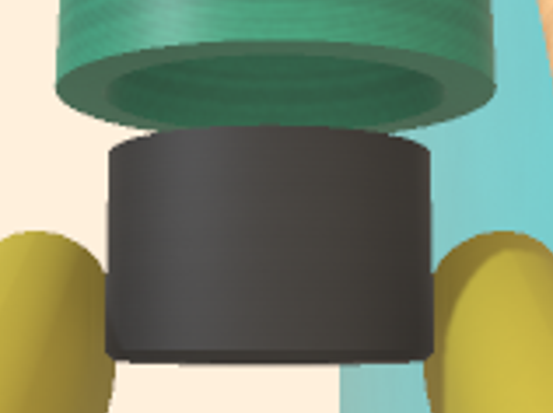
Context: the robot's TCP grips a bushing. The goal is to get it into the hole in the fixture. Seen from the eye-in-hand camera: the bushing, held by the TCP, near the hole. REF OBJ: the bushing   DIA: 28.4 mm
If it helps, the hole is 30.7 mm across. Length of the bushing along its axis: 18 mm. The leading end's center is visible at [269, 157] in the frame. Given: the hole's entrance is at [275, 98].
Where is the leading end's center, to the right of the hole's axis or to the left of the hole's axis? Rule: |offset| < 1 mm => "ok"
ok
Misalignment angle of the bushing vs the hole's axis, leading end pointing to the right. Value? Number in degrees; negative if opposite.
0
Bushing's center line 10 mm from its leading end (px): [269, 269]
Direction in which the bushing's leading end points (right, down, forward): [0.00, -0.95, 0.32]
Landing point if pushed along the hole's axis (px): [269, 100]
